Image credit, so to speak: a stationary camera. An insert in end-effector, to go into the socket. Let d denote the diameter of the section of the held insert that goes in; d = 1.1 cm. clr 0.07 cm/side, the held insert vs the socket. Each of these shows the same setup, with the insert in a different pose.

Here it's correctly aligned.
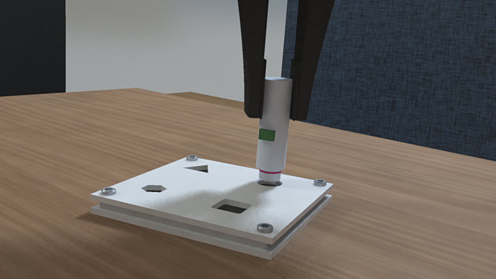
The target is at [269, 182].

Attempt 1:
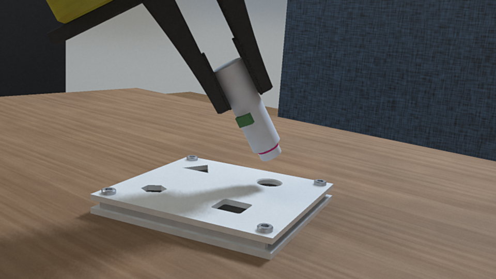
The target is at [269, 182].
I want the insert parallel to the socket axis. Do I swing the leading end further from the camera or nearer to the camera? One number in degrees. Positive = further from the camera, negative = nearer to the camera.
-6.3
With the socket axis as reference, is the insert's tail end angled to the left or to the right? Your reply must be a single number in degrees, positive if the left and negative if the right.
28.9
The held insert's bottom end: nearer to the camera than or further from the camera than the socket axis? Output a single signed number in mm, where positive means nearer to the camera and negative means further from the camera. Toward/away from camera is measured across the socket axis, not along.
0.5
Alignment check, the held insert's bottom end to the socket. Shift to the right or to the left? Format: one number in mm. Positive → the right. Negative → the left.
-0.1
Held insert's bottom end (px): [271, 155]

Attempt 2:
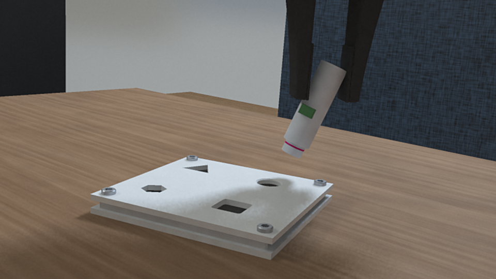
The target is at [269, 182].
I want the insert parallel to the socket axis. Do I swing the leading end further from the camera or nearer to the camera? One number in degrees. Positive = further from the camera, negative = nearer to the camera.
5.6
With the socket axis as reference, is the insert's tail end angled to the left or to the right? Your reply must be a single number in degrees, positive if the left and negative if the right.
-20.9
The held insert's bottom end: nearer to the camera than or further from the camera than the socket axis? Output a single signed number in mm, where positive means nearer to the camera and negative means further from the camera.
-14.1
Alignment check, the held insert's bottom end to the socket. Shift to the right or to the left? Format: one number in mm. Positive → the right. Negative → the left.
-9.8
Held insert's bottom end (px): [290, 153]

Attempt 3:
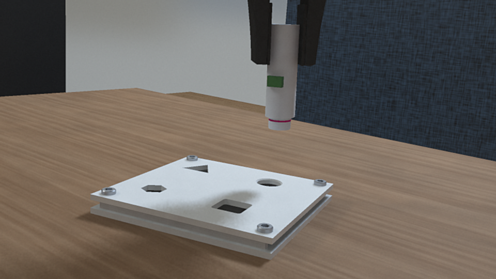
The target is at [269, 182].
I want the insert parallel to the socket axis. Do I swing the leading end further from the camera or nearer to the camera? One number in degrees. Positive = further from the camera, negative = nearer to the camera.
-0.5
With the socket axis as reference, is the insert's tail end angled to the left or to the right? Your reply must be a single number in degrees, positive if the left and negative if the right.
2.1
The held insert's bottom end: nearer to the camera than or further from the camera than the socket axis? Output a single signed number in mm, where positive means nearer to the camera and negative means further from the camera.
-0.9
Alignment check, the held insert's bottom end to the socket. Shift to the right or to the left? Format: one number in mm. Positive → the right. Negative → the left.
-2.8
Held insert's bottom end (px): [279, 128]

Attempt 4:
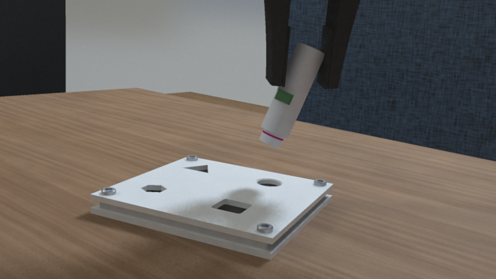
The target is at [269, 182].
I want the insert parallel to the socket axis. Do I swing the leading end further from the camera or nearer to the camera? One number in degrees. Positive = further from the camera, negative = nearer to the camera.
6.4
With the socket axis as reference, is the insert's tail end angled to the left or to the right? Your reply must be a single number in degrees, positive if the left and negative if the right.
-19.1
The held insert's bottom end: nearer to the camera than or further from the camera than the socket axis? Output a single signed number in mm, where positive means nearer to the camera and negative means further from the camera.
2.3
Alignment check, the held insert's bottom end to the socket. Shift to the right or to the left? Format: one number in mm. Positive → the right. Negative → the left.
1.5
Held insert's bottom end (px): [269, 143]

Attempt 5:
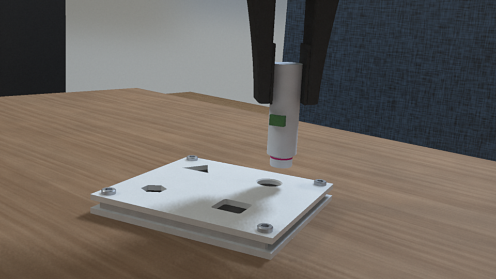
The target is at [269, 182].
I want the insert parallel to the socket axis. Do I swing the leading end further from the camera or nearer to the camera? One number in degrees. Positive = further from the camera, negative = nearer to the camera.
-0.3
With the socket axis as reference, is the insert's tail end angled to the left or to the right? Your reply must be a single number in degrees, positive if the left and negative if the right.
1.3
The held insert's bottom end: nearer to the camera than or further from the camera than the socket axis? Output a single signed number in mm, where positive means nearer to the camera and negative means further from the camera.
2.3
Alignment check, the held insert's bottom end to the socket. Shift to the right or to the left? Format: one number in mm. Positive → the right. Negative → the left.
-5.1
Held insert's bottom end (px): [280, 165]

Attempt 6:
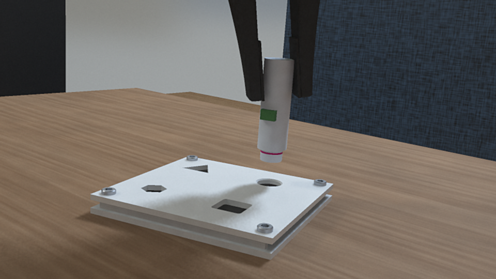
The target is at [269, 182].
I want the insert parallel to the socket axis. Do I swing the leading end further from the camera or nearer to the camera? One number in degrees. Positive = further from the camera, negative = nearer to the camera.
0.1
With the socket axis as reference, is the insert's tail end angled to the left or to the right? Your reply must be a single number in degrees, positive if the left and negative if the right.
-0.2
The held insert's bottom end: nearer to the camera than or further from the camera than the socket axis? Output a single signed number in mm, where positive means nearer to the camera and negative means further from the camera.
-0.2
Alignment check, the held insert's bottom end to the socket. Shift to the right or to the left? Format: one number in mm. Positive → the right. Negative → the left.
0.1
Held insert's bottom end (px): [270, 160]

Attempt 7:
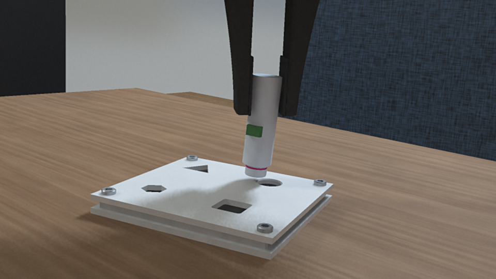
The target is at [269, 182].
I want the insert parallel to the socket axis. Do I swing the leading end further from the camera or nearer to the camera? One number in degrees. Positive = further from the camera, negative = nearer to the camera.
0.3
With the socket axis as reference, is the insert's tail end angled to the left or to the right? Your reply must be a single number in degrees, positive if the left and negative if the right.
-2.6
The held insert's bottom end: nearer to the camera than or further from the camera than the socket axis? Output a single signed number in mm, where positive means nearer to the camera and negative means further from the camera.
-1.5
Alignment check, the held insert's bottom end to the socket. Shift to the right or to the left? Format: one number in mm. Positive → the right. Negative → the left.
7.2
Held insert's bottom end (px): [255, 174]
